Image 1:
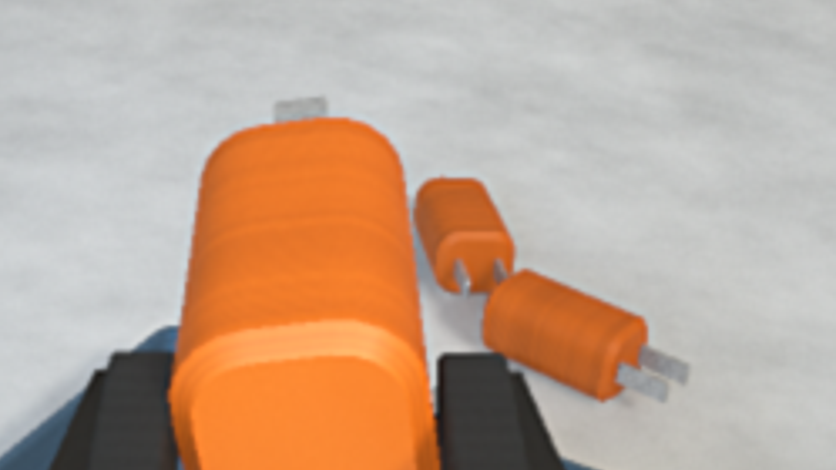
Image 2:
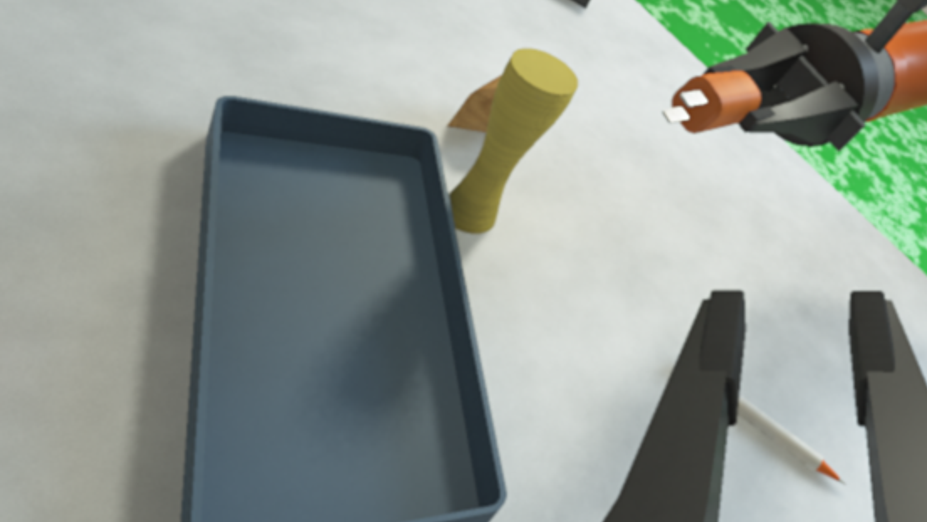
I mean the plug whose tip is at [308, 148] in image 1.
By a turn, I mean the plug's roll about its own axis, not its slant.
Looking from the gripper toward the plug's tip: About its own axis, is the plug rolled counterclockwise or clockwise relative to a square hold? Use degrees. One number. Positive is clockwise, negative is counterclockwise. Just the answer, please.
-8
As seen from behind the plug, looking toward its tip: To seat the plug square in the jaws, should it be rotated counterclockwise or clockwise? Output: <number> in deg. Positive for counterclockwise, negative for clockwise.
-8
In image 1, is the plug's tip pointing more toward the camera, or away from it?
away
